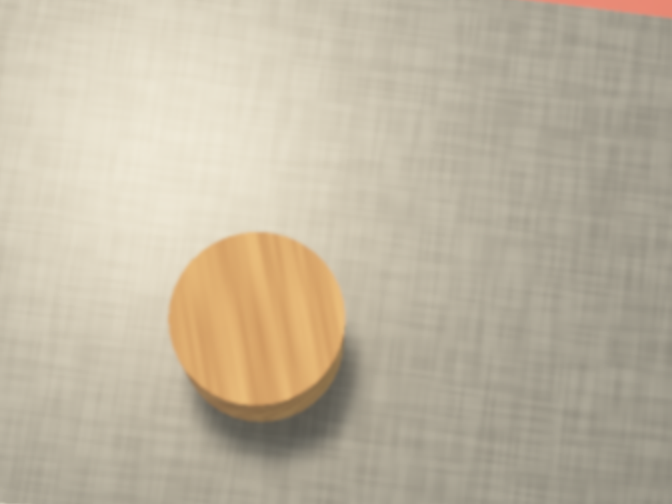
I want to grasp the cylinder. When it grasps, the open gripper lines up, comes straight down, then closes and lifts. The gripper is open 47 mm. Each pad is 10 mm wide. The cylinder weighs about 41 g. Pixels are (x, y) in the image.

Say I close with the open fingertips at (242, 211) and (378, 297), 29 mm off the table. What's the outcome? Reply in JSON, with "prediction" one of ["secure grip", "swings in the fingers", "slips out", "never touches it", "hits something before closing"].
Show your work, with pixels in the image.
Way in: clear.
The fingers overlap it by 6 mm from their tips.
They meet a corner or a slope.
That's too steep for friction to hold.
Answer: {"prediction": "slips out"}
